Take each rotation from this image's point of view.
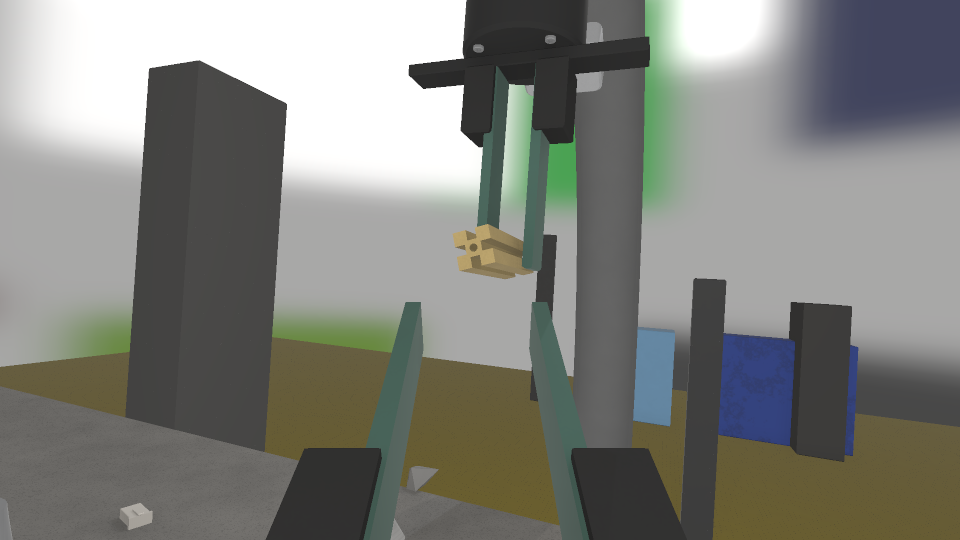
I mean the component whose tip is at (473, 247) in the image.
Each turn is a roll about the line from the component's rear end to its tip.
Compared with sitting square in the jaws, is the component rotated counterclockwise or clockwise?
counterclockwise
